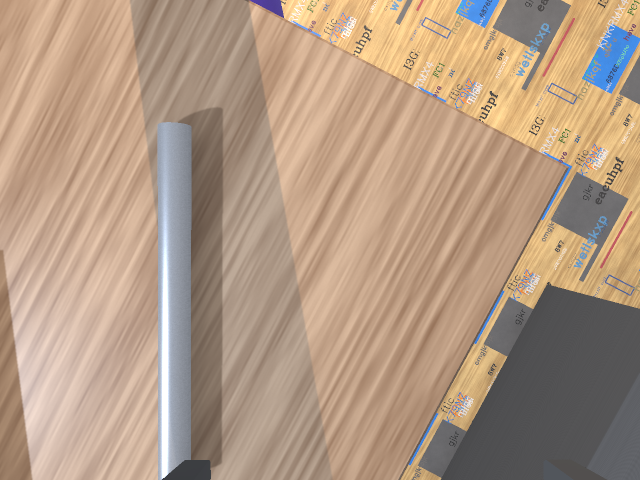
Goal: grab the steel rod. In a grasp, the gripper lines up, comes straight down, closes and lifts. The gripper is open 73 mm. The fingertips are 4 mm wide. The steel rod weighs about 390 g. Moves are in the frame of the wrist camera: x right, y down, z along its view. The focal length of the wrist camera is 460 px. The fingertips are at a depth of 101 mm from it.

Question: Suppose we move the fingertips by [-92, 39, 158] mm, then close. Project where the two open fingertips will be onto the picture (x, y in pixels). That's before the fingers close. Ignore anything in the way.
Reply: [114, 399] and [243, 399]

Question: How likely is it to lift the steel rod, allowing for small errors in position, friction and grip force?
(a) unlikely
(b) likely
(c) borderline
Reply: c

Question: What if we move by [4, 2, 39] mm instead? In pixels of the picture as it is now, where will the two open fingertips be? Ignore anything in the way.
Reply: [254, 413] and [494, 412]

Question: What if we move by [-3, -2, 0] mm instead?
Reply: [195, 460] and [527, 459]

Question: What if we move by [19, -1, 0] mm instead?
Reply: [295, 465] and [629, 465]
